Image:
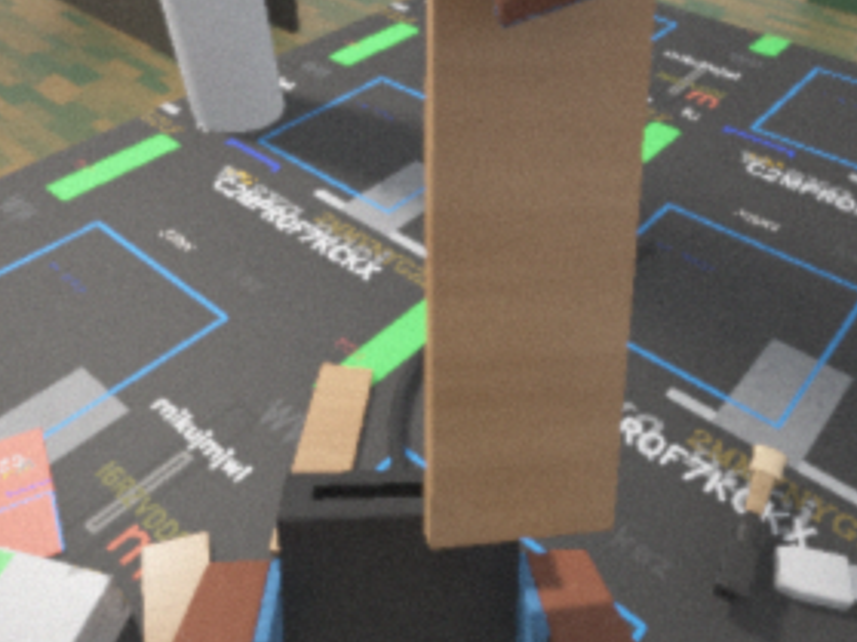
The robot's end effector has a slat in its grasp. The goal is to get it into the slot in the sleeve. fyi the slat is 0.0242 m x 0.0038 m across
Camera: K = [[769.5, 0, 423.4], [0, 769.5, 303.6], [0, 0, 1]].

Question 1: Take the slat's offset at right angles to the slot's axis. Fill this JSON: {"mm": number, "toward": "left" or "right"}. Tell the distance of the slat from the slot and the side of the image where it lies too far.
{"mm": 17, "toward": "right"}

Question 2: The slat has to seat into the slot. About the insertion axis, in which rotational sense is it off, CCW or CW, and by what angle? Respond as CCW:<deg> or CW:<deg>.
CCW:7

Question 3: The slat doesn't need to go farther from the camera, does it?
Yes, it does.
